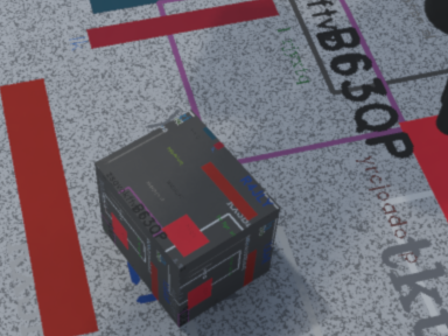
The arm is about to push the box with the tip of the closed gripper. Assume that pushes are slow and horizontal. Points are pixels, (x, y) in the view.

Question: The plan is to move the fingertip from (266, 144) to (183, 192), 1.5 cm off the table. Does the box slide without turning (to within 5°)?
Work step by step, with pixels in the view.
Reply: In the view, it goes mostly left.
The center of mass is at (185, 218). Projected to the push's height, it's at (185, 233).
The push's line passes above the center of mass.
Pushing left, above the center of mass, turns it counterclockwise.
Answer: No
